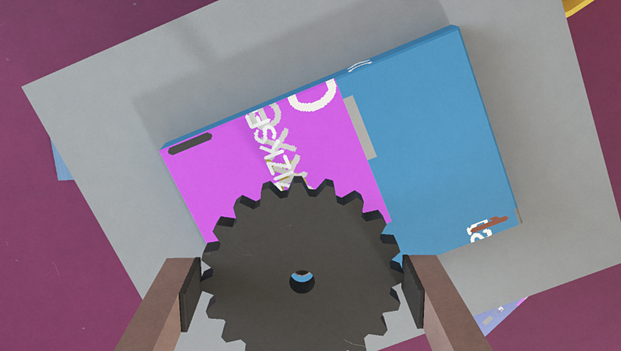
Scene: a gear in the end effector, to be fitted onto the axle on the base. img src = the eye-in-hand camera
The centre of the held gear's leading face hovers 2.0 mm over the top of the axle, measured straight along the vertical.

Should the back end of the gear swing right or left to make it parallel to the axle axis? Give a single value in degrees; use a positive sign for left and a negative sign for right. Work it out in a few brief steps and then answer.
Leading end at [302, 270]
10 mm back along its center line: [302, 286]
If it were straight, that would be at [302, 289]
The difference has a component of 0.1 px left
At about 4.08 px/mm, that's 0.1 / 4.08 = 0.0 mm
Its back end leans asin(0.0 / 10) = 0° that way
So: 0
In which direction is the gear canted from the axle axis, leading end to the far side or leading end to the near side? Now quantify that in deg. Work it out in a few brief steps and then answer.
Leading end at [302, 270]
10 mm back along its center line: [302, 286]
If it were straight, that would be at [302, 289]
The difference has a component of 2.8 px to the near side
At about 3.63 px/mm, that's 2.8 / 3.63 = 0.8 mm
Its back end leans asin(0.8 / 10) = 5° that way, so its leading end points to the far side
So: Far side, 5°
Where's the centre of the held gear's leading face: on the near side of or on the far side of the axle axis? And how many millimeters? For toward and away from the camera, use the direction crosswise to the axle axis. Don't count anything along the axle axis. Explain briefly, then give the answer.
Leading end at [302, 270], axle at [301, 267]
Gap along the axis ≈ 2.0 mm
Pushed straight on, it lands at [302, 267]
Its miss has a component of 0.1 px to the far side
Scale that way ≈ 3.41 px/mm
Offset = 0.1 / 3.41 = 0.0 mm
So: 0.0 mm
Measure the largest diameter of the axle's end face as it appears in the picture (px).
18 px
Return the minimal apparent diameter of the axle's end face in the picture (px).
16 px
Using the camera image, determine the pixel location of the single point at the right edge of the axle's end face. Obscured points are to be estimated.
[310, 266]
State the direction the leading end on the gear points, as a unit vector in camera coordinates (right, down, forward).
[-0.01, -0.24, 0.97]
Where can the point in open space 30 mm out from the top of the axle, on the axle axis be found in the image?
[302, 330]
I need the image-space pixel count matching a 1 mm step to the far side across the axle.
3.4
